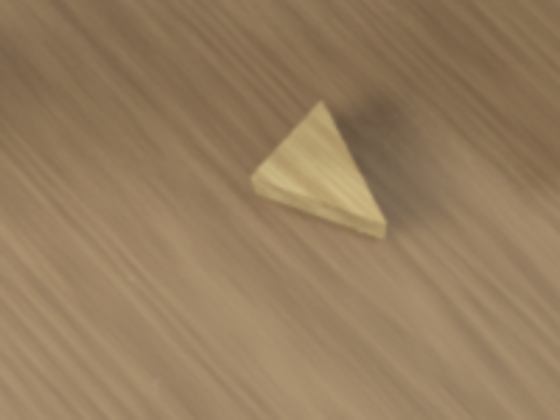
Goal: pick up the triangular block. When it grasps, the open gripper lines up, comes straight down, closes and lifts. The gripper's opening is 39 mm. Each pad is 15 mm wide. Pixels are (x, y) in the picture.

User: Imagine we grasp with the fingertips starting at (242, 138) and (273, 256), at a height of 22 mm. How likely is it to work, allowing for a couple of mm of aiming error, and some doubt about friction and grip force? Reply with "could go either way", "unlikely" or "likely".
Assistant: could go either way
